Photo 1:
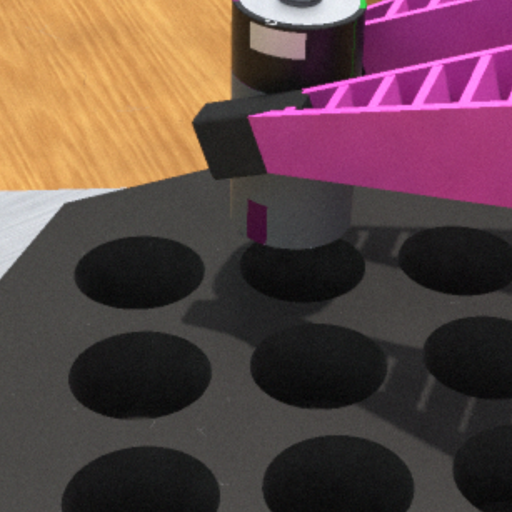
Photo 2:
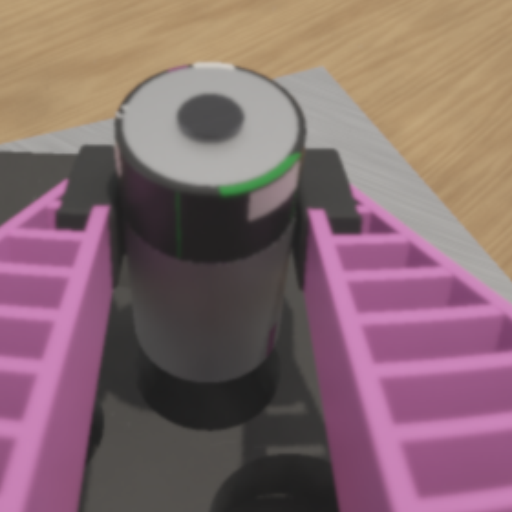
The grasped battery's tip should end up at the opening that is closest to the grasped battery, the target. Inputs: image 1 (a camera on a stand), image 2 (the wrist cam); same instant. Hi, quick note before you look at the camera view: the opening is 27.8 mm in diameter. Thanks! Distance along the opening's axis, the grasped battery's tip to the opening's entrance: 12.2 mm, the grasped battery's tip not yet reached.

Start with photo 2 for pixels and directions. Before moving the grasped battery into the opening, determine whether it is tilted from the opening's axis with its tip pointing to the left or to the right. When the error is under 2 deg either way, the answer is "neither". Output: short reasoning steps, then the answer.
Tip at (207, 321)
50 mm back along its center line: (210, 120)
If it were straight, that would be at (208, 113)
The difference has a component of 1.8 px to the right
At about 7.43 px/mm, that's 1.8 / 7.43 = 0.2 mm
Its top leans asin(0.2 / 50) = 0° that way
Final answer: neither
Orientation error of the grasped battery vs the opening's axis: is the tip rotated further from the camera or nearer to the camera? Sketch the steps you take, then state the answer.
Tip at (207, 321)
50 mm back along its center line: (210, 120)
If it were straight, that would be at (208, 113)
The difference has a component of 7.2 px nearer to the camera
At about 4.84 px/mm, that's 7.2 / 4.84 = 1.5 mm
Its top leans asin(1.5 / 50) = 2° that way, so its tip points further from the camera
Final answer: Further
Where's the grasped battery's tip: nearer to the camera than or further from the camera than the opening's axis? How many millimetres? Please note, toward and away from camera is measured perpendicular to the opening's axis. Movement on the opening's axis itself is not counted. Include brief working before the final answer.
Photo 2: tip at (207, 321), opening at (207, 367)
Photo 1: tip at (290, 216), opening at (302, 265)
Let g be the gap along the axis, d the offset away from photo 2's camera, and s the offset to the right in photo 2
s ≈ -0.1 mm
In photo 2 it looks 8.6 mm out along the axis: 0.51 g + 0.86 d = 8.6
In photo 1 it looks 10.5 mm out along the axis: 0.82 g + 0.17 d + 0.54 s = 10.5
Solving: g = 12.3 mm, d = 2.7 mm
Final answer: Further, 2.7 mm
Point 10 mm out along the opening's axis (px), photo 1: (303, 227)
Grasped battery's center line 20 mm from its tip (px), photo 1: (294, 134)
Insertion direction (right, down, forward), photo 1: [-0.07, 0.77, 0.63]
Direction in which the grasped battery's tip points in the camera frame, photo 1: [-0.10, 0.77, 0.63]
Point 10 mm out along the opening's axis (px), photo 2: (207, 340)
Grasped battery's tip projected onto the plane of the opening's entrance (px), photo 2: (207, 355)
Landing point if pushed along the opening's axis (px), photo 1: (290, 263)
